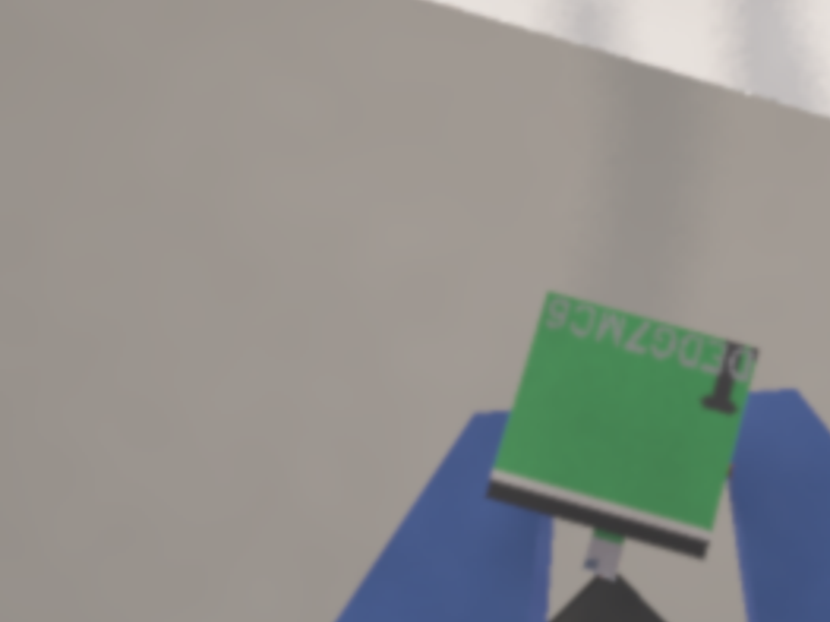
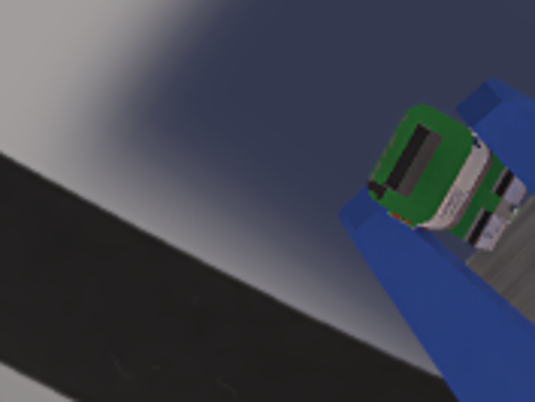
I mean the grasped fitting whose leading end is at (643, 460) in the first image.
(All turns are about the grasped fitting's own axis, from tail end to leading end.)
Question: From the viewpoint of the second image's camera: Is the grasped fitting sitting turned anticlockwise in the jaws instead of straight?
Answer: Yes
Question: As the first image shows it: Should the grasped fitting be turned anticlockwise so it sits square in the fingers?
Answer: Yes
